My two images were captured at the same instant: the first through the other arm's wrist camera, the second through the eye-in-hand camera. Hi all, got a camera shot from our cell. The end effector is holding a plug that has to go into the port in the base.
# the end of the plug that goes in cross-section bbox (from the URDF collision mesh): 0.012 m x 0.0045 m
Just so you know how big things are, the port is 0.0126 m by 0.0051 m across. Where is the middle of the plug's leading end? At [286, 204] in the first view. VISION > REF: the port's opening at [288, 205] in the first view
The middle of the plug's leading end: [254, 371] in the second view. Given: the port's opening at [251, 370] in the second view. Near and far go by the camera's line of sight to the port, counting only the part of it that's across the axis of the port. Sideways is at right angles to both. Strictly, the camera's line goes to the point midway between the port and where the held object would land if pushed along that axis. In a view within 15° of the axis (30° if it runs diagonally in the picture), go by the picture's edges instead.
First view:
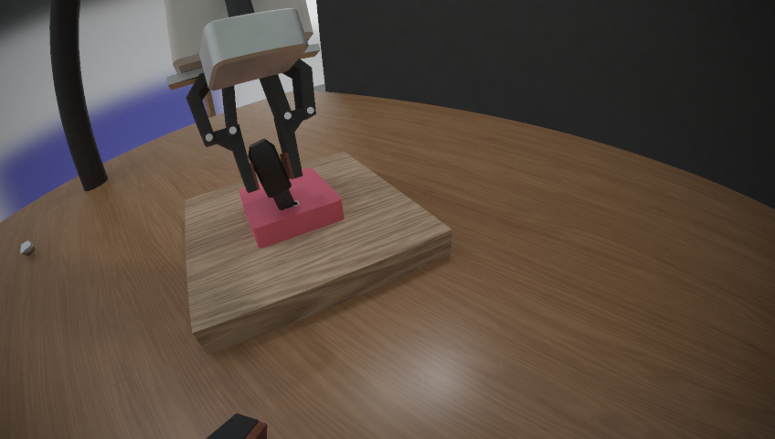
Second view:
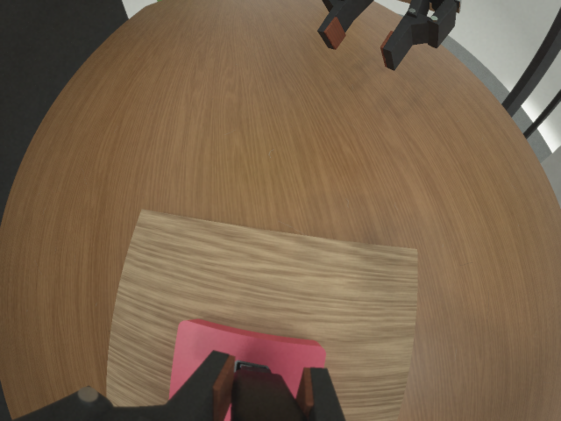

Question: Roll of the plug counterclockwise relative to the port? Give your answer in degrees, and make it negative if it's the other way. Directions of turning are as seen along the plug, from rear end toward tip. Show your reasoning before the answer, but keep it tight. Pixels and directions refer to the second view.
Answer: Across its tip, its midline runs from [240, 369] to [269, 373]
Matched to the port, that would run from [240, 369] to [269, 373]
So it's rolled about 0°
=> 0
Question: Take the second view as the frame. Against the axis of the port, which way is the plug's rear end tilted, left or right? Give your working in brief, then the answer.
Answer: Tip at [254, 371]
30 mm back along its center line: [263, 405]
If it were straight, that would be at [243, 400]
The difference has a component of 20.5 px right
At about 3.53 px/mm, that's 20.5 / 3.53 = 5.8 mm
Its rear end leans asin(5.8 / 30) = 11° that way, so its tip points left
=> right
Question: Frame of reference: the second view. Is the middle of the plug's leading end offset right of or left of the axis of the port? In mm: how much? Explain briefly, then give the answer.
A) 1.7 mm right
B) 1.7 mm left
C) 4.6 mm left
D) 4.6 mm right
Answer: Tip at [254, 371], port at [251, 370]
Gap along the axis ≈ 1.3 mm
Pushed straight in, it lands at [255, 370]
Its miss has a component of 4.1 px right
Scale that way ≈ 2.42 px/mm
Offset = 4.1 / 2.42 = 1.7 mm
=> A
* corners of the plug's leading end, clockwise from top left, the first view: [277, 207], [292, 199], [294, 202], [279, 210]
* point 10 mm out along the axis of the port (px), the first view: [286, 192]
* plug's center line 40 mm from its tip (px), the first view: [262, 154]
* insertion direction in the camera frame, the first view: [0.06, 0.84, 0.54]
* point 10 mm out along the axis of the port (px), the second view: [247, 377]
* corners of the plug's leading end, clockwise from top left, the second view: [241, 364], [270, 368], [268, 377], [239, 374]
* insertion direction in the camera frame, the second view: [0.00, 0.41, 0.91]
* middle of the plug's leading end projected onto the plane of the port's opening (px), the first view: [286, 206]
